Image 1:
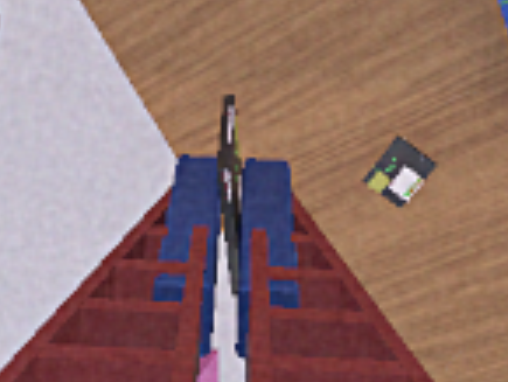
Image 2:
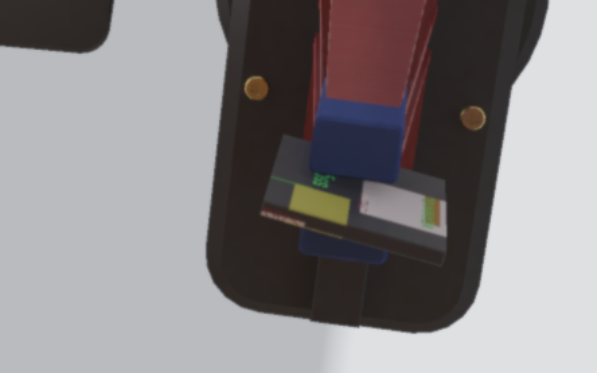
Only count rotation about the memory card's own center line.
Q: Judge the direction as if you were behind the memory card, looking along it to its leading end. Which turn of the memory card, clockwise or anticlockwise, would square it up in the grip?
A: Clockwise

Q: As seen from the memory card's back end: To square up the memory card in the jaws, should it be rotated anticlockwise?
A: No
